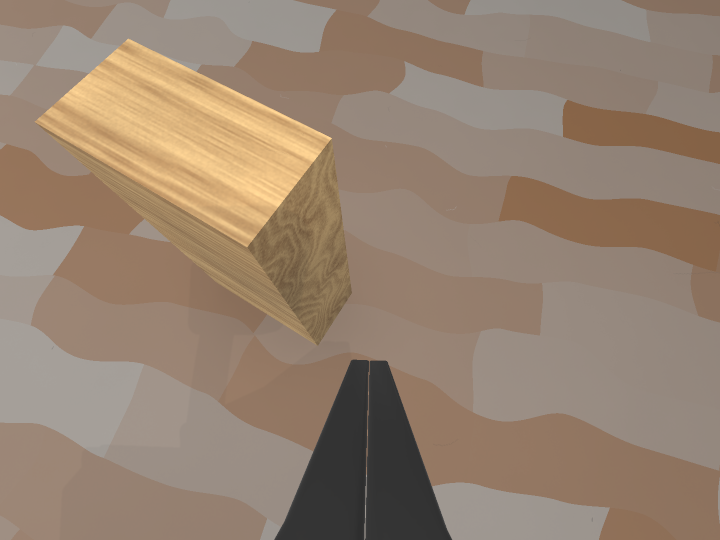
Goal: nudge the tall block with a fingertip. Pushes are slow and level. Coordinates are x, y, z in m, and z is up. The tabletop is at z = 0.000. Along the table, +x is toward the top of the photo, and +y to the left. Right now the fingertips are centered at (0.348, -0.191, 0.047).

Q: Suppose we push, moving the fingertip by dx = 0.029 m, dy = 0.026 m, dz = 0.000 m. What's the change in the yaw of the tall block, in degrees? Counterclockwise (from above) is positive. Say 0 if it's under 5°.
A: 0

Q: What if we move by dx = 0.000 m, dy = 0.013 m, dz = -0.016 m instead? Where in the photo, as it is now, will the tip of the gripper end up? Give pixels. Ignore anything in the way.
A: (335, 376)
